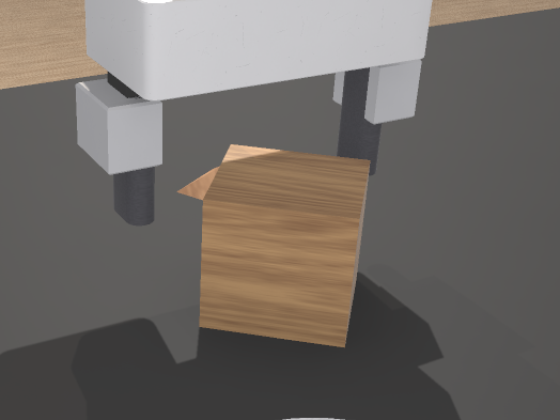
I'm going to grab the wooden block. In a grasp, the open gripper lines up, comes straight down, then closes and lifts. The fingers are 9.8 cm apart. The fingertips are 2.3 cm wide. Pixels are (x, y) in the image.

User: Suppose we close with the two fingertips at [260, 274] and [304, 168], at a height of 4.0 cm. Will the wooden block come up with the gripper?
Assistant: Yes.
